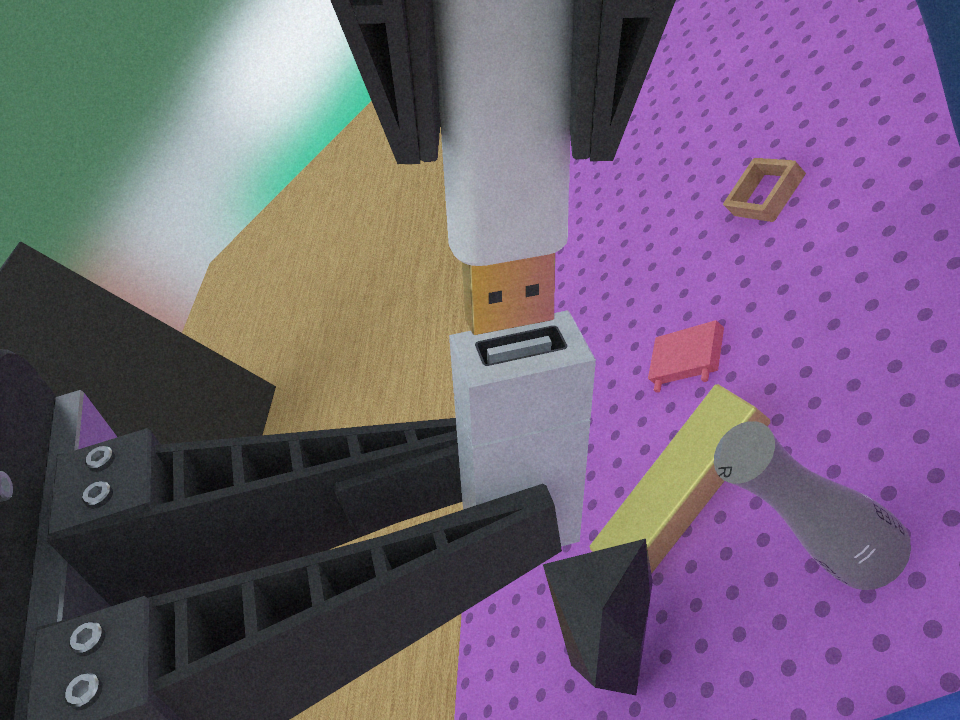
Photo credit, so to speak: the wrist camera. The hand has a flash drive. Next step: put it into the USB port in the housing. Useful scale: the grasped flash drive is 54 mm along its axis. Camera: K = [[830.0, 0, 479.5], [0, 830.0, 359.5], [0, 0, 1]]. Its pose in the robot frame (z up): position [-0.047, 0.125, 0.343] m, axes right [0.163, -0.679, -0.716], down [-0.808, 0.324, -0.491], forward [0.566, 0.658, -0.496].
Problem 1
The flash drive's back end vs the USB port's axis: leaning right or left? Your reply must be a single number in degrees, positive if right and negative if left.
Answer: -0.5
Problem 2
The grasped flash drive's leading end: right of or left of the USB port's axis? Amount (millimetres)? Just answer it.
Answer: 1.6 mm left
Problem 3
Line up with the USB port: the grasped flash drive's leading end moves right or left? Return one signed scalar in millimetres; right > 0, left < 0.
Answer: 1.6
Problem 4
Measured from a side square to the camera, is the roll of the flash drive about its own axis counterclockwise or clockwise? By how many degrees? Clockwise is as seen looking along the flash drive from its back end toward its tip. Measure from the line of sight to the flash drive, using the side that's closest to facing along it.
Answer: 17.0° counterclockwise
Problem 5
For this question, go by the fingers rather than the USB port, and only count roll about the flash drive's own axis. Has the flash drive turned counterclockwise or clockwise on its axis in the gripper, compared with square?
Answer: counterclockwise
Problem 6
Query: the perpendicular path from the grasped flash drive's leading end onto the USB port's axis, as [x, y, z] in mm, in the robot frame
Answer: [0.8, -1.0, -1.1]
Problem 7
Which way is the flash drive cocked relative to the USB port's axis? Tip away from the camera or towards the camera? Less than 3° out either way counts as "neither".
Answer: towards
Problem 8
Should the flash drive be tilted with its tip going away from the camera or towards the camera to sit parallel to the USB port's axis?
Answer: away
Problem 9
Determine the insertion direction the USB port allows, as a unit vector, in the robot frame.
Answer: [-0.18, 0.67, -0.72]
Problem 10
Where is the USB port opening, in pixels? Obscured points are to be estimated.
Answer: (521, 345)
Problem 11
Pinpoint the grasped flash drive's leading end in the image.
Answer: (509, 320)
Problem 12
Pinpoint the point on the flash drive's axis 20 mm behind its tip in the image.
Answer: (506, 189)
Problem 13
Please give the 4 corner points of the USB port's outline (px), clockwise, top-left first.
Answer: (476, 343), (555, 326), (566, 347), (485, 364)
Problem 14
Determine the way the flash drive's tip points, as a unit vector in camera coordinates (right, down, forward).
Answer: [0.04, 0.81, 0.59]
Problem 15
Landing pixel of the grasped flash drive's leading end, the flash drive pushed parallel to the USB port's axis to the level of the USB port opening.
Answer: (509, 348)
